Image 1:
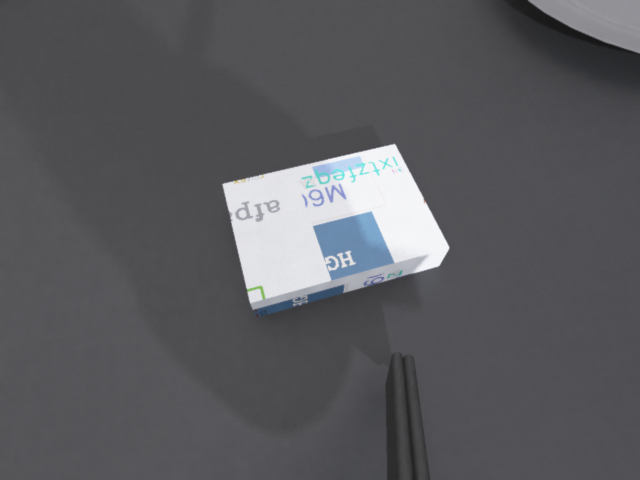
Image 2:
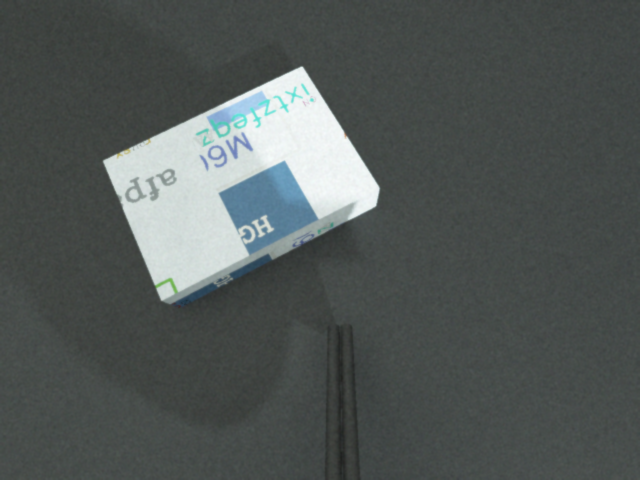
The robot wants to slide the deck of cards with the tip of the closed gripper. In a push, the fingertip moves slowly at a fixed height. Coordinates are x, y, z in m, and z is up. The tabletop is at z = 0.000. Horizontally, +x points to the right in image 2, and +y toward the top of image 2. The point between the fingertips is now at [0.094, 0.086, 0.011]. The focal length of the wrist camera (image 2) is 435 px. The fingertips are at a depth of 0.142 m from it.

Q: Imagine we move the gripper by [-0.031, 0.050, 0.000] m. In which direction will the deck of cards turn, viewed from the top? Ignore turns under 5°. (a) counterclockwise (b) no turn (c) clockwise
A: b
